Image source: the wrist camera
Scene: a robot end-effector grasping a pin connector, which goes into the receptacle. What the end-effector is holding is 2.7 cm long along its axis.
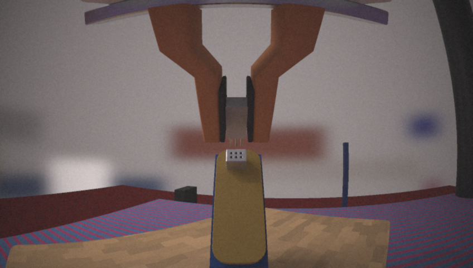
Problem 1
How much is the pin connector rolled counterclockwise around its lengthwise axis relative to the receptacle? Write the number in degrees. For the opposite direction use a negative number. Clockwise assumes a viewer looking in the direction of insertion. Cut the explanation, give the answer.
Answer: 0
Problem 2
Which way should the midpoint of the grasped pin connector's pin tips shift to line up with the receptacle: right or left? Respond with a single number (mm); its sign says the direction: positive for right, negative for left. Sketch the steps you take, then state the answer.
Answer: Tip at (236, 143), receptacle at (236, 155)
Gap along the axis ≈ 10.0 mm
Pushed straight in, it lands at (236, 155)
Its miss has a component of 0.2 px left
Scale that way ≈ 1.91 px/mm
Offset = 0.2 / 1.91 = 0.1 mm
So: 0.1
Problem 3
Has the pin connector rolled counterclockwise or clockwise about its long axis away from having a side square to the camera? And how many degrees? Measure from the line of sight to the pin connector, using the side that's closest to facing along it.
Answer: 1 deg counterclockwise
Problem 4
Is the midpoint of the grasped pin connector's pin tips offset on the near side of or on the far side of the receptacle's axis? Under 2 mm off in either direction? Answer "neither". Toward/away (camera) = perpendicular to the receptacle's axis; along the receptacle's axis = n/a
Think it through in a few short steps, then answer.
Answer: Tip at (236, 143), receptacle at (236, 155)
Gap along the axis ≈ 10.0 mm
Pushed straight in, it lands at (236, 155)
Its miss has a component of 0.1 px to the near side
Scale that way ≈ 1.58 px/mm
Offset = 0.1 / 1.58 = 0.1 mm
So: neither
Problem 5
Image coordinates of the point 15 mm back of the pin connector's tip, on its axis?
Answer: (236, 122)
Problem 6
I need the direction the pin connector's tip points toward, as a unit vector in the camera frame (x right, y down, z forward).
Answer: [-0.01, 0.64, 0.76]
